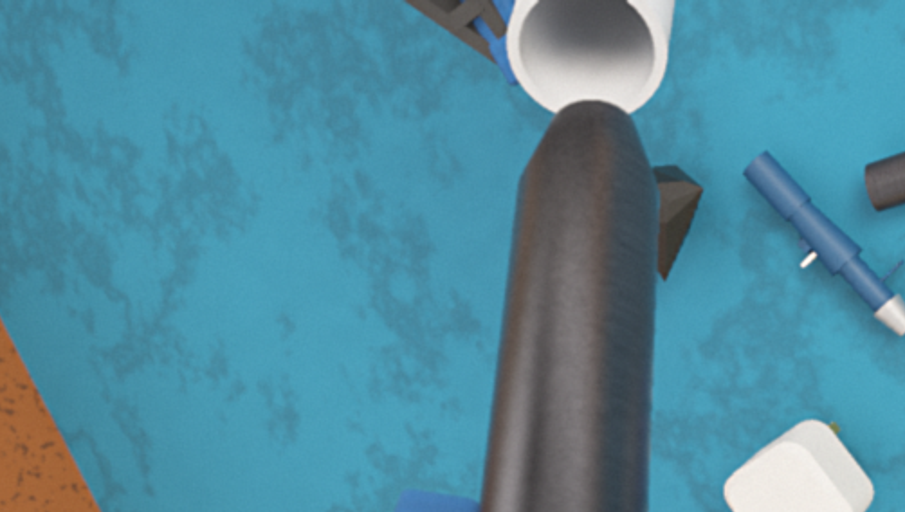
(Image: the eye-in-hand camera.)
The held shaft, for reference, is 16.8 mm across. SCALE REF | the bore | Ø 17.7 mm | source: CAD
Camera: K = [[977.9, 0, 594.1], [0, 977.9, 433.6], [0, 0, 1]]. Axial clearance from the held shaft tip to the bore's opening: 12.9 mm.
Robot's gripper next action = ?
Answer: Tilt the held shaft's back end 5.4° left and 9.1° towards the camera, pivoting on its tip. Shift the held shaft 2.9 mm left and 2.1 mm towards the camera. Then guide it straight in.
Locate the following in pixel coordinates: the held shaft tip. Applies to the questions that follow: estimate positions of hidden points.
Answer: (593, 132)
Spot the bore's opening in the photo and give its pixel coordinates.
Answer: (586, 52)
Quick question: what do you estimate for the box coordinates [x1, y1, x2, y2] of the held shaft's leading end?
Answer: [549, 99, 636, 162]
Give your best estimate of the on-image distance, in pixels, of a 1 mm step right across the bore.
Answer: 7.8
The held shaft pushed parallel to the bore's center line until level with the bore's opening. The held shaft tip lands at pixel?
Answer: (605, 71)
